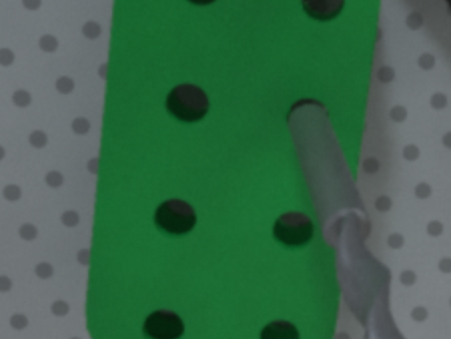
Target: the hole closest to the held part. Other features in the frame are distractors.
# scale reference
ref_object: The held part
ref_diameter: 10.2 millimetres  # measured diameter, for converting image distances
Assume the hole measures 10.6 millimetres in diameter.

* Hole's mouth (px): [307, 118]
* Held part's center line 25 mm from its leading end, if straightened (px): [305, 146]
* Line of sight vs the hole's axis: 13°
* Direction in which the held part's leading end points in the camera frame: [-0.28, -0.41, 0.87]
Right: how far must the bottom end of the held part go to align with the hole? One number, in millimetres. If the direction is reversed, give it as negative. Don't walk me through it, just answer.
0
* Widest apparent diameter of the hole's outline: 42 px
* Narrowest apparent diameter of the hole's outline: 41 px
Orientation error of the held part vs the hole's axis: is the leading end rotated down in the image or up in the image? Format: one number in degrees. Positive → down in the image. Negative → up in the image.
-14
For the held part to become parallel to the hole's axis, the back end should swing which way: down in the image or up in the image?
Up
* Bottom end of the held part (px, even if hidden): [307, 120]
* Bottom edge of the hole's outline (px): [308, 138]
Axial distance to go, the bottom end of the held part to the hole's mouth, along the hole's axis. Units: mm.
Can't tell exactly from nearly end-on: about 0 to 15 mm. A side view would settle it.
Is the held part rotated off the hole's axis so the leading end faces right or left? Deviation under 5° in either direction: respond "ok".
Left
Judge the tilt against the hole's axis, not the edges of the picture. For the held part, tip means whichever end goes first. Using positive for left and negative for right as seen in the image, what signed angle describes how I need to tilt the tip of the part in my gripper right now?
-10°
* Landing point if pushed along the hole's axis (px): [307, 118]
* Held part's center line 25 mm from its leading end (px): [325, 170]
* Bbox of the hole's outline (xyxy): [286, 98, 328, 138]
